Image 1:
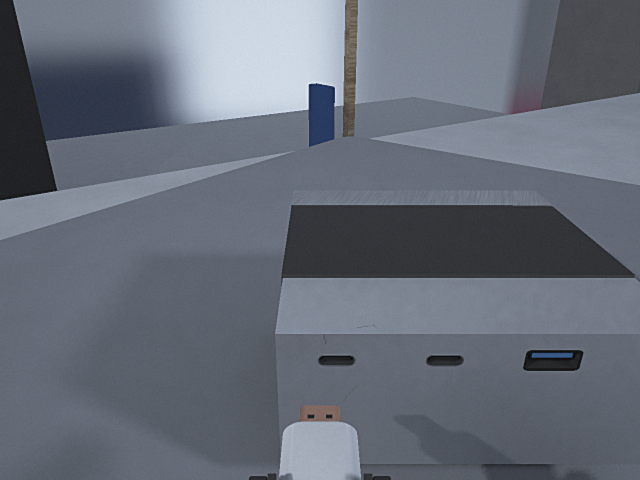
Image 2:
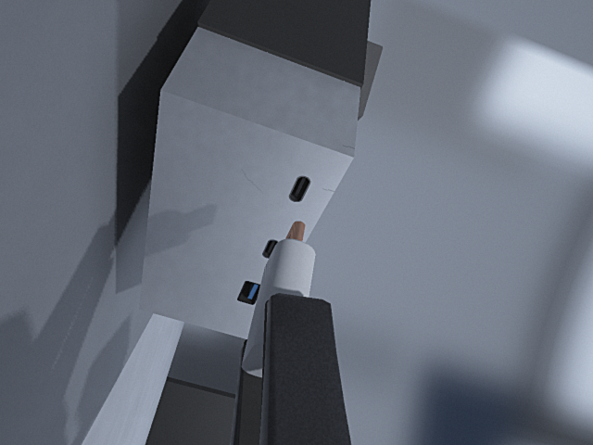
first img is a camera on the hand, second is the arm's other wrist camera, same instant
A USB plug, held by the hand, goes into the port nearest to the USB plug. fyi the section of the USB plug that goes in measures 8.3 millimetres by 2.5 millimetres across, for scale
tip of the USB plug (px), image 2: [294, 232]
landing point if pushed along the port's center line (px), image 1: [320, 360]
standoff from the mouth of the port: 16.0 mm
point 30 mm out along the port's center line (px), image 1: [341, 465]
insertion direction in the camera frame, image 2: [0.14, -0.75, 0.64]
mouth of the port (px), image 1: [336, 360]

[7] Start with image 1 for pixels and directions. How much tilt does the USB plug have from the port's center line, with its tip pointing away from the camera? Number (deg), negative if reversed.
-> -0.5
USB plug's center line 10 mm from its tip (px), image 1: [320, 448]
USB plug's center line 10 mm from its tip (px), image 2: [286, 272]
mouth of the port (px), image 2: [299, 189]
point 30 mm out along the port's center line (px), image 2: [277, 300]
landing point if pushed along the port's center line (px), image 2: [305, 178]

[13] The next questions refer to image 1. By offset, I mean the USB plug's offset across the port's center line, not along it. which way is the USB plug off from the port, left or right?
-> left

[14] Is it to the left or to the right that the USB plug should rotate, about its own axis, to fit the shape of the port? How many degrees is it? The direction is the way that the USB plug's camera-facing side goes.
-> 0.0°
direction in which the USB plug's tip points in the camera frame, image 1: [0.00, -0.42, 0.91]
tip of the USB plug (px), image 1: [320, 409]
